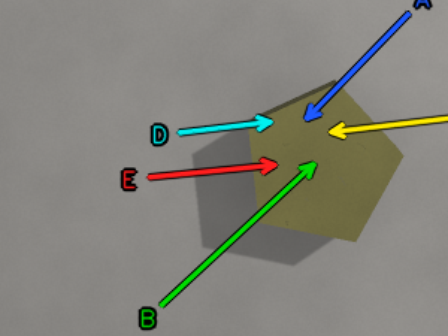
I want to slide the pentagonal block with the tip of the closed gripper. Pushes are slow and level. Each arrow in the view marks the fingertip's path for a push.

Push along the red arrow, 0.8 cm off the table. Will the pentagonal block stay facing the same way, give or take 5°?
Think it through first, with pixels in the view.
The push goes from [149, 177] to [274, 164].
In the view, it goes mostly right.
The center of mass is at [320, 160].
The push's line passes through the center of mass.
Pushing right, through the center of mass, slides it with almost no turn.
Answer: Yes
